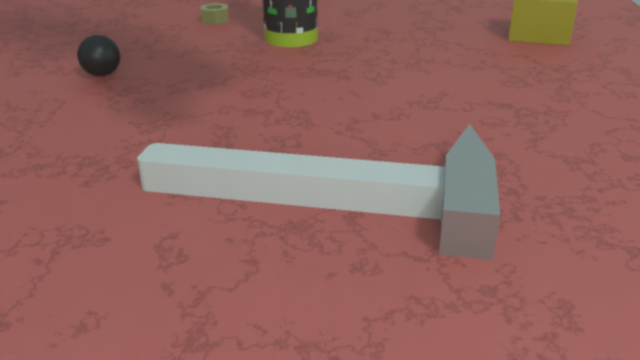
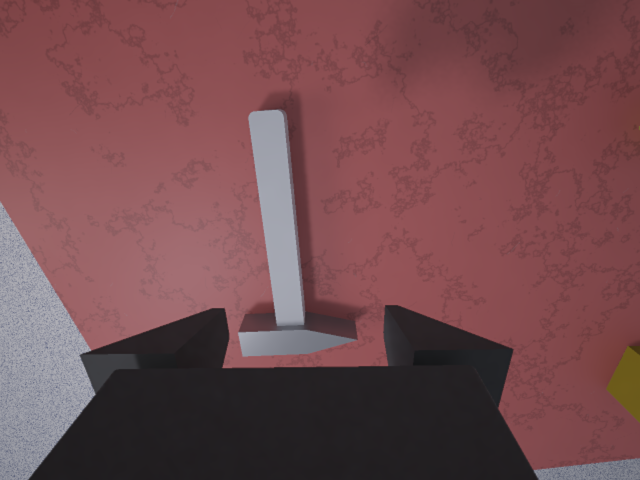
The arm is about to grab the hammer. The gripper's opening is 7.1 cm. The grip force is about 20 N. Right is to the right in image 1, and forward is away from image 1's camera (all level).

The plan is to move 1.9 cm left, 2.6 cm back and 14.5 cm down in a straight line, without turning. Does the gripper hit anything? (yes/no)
no
